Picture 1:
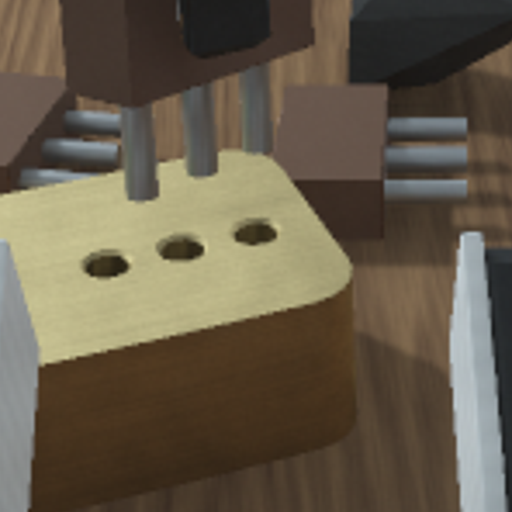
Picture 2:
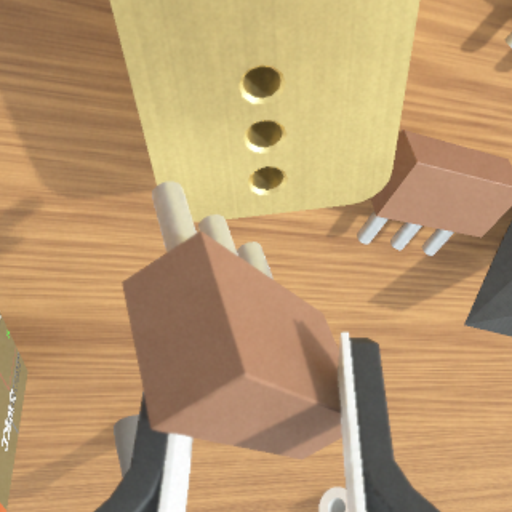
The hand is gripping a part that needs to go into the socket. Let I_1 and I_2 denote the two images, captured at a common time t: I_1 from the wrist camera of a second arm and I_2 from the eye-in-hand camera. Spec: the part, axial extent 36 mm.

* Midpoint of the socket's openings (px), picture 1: [182, 247]
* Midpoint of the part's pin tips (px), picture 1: [202, 172]
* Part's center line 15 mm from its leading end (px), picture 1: [195, 72]
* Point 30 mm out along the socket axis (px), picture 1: [167, 75]
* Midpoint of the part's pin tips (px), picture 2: [211, 223]
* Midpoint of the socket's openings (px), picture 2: [265, 136]
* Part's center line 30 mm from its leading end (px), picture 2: [265, 384]
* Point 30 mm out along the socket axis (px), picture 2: [288, 260]
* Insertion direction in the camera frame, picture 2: [-0.17, -0.74, 0.65]
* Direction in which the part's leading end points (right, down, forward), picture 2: [-0.34, -0.74, 0.58]
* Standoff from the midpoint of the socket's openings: 19 mm
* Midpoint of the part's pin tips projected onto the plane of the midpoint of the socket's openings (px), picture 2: [205, 147]
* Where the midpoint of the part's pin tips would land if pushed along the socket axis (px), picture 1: [211, 283]
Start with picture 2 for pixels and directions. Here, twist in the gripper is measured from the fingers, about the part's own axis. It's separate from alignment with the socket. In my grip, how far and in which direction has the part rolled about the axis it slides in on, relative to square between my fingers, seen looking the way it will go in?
29° counterclockwise
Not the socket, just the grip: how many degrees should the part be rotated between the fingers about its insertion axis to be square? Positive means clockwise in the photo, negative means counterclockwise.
29°
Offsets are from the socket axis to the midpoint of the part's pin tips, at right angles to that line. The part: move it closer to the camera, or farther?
Closer
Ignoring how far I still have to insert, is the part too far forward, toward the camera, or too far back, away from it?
It's too far back.
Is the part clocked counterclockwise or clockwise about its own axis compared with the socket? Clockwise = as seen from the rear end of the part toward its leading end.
Counterclockwise
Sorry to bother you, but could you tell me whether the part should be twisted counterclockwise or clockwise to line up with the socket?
Clockwise
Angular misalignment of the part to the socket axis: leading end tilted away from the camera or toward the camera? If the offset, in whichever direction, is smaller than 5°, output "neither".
neither
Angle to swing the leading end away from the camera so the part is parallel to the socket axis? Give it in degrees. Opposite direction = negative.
+3
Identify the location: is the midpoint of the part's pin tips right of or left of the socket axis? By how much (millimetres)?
Left, 12 mm
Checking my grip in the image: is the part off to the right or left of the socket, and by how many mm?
Left, 12 mm
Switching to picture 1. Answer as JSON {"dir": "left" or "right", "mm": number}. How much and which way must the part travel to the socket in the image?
{"dir": "left", "mm": 4}
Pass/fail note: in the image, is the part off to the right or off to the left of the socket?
Off to the right
